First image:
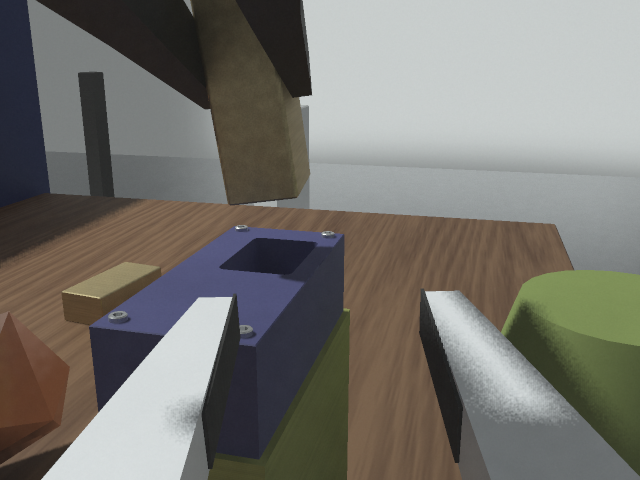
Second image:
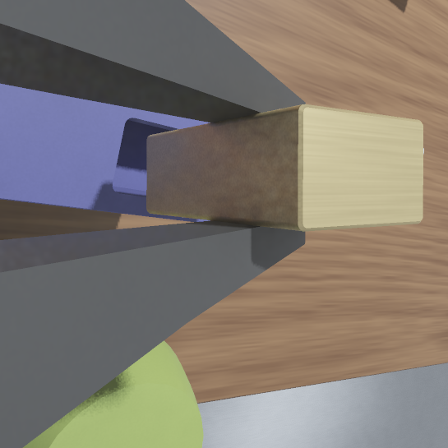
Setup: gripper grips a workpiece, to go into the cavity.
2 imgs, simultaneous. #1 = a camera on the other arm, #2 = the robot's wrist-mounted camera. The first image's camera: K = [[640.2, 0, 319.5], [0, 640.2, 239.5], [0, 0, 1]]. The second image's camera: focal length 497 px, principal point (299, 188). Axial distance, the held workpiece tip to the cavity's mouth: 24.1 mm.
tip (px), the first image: (272, 189)
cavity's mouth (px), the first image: (271, 254)
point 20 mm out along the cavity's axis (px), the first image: (270, 200)
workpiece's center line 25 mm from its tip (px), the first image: (260, 117)
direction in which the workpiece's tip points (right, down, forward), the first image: [0.14, 0.95, 0.29]
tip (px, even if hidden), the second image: (201, 175)
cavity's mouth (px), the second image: (171, 164)
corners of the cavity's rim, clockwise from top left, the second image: (126, 115), (224, 140), (211, 206), (110, 192)
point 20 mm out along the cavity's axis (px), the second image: (198, 171)
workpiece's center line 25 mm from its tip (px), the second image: (242, 174)
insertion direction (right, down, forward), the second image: [-0.63, -0.14, 0.76]
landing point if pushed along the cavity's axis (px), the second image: (168, 166)
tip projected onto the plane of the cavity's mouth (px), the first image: (273, 255)

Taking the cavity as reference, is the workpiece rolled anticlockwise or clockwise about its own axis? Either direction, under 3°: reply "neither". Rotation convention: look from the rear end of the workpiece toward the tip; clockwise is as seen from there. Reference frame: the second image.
anticlockwise

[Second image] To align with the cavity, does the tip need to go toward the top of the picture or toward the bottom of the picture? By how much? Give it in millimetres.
up, 1.1 mm

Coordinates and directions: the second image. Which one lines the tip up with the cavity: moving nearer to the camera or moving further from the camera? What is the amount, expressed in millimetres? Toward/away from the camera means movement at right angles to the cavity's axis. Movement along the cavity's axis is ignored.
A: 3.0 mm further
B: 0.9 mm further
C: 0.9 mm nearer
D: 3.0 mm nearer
B

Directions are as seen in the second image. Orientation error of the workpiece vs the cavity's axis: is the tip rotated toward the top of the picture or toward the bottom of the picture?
down

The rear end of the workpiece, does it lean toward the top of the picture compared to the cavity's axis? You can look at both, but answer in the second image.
yes

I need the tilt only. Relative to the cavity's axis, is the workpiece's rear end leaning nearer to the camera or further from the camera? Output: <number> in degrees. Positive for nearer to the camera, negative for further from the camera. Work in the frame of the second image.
3
